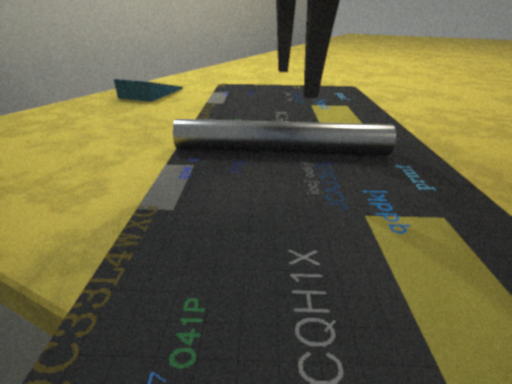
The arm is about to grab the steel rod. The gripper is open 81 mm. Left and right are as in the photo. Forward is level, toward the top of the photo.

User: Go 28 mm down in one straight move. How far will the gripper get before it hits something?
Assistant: All the way
